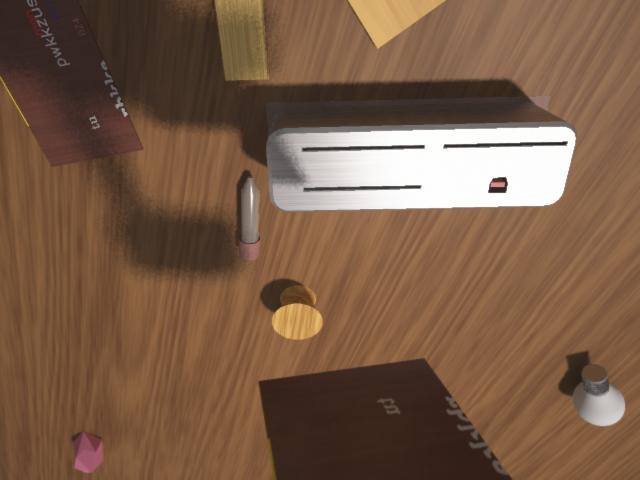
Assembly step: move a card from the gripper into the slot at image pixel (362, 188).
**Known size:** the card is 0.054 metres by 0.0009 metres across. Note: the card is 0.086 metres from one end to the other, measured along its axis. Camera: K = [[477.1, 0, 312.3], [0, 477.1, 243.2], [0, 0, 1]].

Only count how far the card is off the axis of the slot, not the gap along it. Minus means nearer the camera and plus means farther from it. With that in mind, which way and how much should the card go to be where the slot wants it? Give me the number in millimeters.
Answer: -20.6 mm

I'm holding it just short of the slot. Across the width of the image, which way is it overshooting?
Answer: To the left.

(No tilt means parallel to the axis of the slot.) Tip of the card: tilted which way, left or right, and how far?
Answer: 13° to the left

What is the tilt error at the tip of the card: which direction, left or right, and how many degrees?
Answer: Left, 13°

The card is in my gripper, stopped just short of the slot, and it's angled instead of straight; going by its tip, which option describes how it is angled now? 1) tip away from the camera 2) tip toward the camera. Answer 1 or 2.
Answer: 1

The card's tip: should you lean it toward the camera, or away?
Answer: toward

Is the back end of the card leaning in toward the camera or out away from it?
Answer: toward
